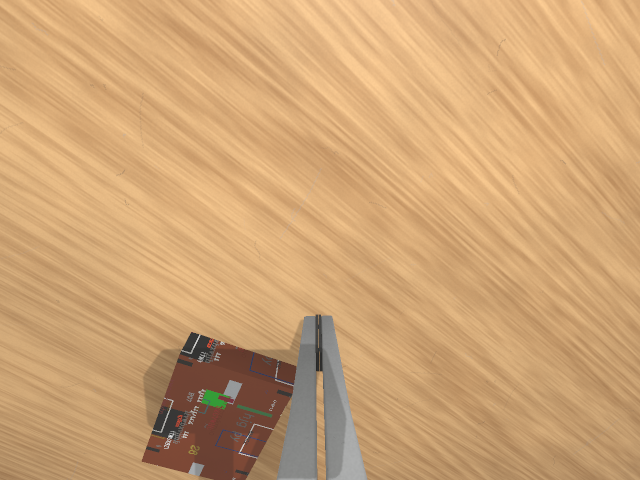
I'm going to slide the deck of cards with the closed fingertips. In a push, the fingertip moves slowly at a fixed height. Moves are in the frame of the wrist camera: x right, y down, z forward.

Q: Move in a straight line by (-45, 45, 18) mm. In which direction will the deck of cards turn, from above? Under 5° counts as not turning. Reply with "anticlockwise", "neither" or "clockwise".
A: neither
